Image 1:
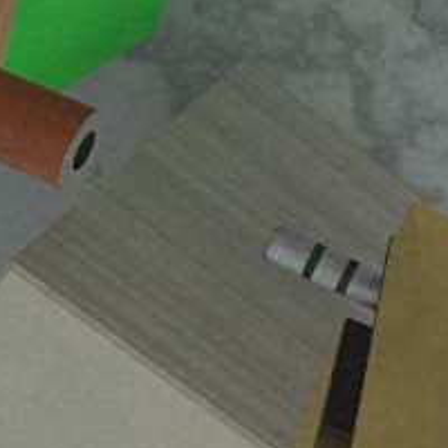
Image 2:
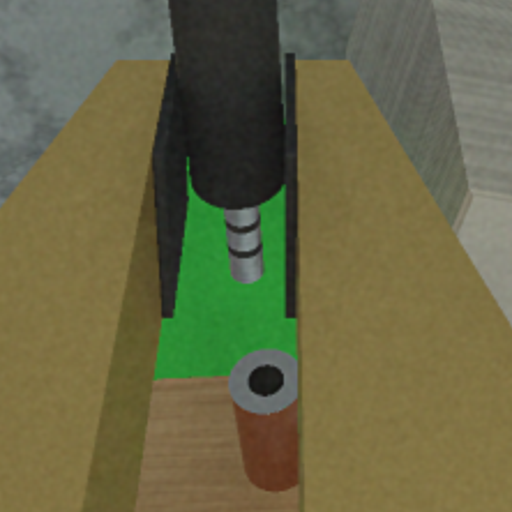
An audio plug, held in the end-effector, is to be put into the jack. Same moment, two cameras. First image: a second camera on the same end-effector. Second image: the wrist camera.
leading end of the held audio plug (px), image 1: (269, 239)
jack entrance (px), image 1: (83, 150)
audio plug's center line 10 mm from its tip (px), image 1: (364, 285)
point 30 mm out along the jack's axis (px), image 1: (372, 272)
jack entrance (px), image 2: (265, 380)
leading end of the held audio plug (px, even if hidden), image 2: (247, 273)
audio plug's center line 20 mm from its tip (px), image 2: (234, 127)
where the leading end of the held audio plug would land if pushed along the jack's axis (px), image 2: (264, 395)
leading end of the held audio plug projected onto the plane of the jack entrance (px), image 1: (74, 157)
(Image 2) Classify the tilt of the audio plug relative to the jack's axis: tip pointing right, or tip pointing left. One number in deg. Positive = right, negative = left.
-2
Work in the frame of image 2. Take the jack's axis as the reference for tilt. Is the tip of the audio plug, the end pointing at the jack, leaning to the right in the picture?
No
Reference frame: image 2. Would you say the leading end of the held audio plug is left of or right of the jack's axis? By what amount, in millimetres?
0.3 mm left
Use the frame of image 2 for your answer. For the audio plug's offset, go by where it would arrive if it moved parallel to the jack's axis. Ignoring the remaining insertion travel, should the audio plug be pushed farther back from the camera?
Yes.
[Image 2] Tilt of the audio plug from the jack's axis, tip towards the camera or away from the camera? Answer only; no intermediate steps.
away
